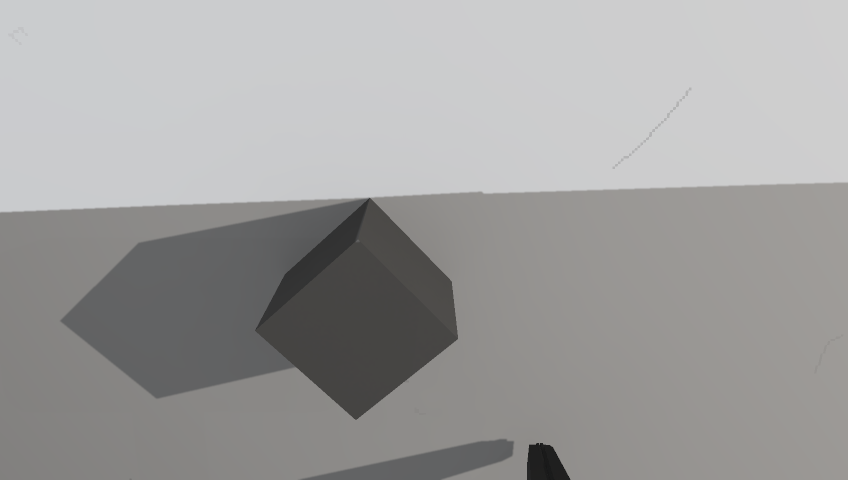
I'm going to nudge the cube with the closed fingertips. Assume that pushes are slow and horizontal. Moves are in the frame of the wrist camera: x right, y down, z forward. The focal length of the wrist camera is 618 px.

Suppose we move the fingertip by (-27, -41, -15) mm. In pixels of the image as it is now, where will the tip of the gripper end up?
(427, 288)

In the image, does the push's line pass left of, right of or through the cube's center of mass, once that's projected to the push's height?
Right of it

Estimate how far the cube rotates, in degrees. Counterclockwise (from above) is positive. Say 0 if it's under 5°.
23
